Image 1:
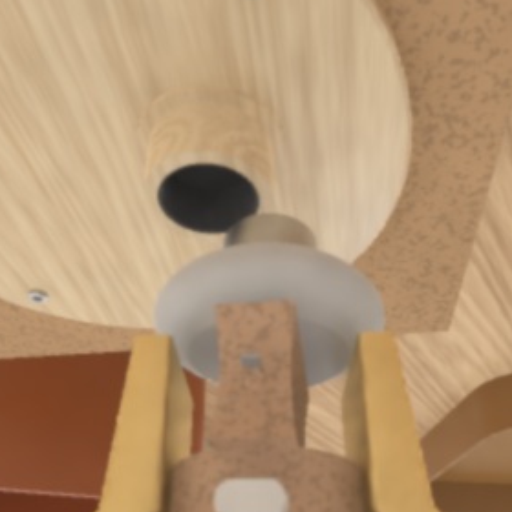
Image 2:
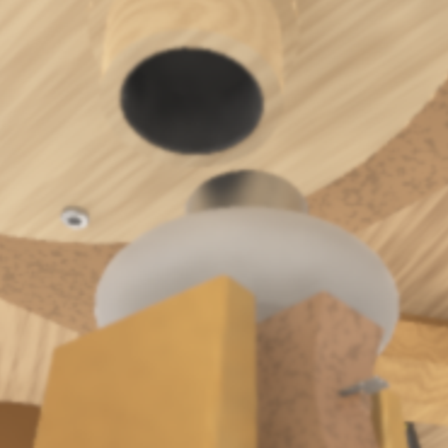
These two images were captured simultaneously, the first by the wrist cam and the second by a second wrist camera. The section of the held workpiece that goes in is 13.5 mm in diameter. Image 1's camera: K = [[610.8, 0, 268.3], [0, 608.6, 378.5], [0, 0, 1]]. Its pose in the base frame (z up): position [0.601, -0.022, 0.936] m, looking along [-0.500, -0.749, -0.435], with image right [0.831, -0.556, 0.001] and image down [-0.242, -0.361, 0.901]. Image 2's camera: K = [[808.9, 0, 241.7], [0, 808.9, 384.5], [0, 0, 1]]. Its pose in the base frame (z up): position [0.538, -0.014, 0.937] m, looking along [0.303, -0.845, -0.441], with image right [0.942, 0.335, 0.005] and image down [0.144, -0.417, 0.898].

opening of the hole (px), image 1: (208, 201)
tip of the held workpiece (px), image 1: (270, 243)
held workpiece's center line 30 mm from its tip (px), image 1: (267, 441)
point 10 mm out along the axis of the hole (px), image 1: (205, 255)
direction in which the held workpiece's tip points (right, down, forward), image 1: [0.01, -0.90, 0.43]
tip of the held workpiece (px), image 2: (246, 210)
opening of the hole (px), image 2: (192, 105)
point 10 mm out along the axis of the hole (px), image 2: (189, 180)
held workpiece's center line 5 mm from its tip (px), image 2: (246, 247)
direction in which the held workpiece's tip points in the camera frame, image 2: [0.00, -0.89, 0.45]
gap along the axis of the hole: 0.0081 m
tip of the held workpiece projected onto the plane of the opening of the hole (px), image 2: (246, 152)
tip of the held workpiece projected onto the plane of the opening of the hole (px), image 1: (269, 199)
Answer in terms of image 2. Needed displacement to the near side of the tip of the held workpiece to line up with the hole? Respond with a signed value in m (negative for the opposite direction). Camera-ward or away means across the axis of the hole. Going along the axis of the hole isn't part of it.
0.0069
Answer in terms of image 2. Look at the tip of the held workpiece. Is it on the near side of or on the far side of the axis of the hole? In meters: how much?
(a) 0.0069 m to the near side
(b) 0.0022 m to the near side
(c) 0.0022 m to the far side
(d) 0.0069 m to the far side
d
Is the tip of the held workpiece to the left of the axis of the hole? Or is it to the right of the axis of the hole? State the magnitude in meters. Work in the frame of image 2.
right, 0.0059 m
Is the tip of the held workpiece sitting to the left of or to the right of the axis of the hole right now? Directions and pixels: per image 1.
right
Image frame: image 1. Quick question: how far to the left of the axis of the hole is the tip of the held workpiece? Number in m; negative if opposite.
-0.0090
